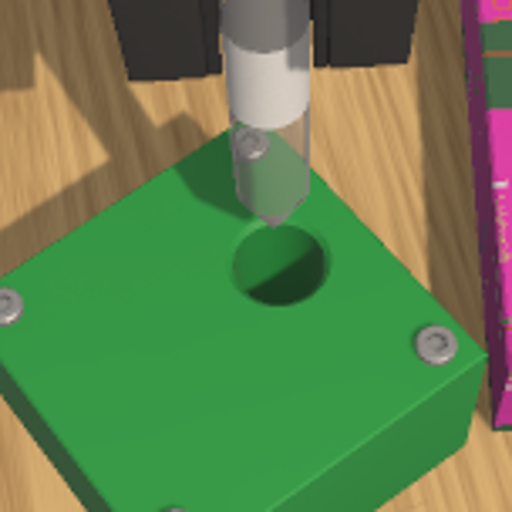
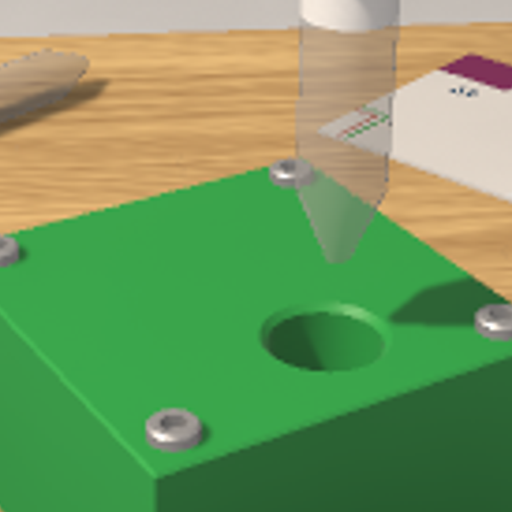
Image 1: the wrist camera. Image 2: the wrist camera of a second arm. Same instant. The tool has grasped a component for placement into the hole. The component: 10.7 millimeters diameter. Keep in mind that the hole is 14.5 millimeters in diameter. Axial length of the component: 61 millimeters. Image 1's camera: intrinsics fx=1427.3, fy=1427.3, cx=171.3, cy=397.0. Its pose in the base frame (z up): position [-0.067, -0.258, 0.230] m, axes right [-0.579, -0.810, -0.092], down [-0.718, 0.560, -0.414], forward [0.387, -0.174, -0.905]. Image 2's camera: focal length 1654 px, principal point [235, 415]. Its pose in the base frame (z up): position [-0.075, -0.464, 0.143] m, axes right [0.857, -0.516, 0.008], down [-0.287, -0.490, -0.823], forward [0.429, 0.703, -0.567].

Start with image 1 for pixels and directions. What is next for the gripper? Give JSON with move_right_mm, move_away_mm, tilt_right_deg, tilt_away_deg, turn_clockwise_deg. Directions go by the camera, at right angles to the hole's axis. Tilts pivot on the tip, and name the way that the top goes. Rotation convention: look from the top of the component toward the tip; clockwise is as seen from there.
{"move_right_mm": 0.4, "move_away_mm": -1.0, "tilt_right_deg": 0, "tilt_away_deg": 0, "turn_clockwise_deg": 0}
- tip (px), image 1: [274, 219]
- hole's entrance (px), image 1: [278, 260]
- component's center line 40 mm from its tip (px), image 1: [266, 49]
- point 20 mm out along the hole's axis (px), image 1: [275, 190]
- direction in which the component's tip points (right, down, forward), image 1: [0.09, 0.41, 0.91]
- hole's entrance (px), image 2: [325, 335]
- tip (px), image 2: [337, 258]
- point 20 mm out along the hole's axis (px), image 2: [332, 190]
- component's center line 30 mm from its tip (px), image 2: [349, 18]
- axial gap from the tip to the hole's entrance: 1.07 cm
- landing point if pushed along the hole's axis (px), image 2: [333, 334]
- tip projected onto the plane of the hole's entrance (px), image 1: [276, 255]
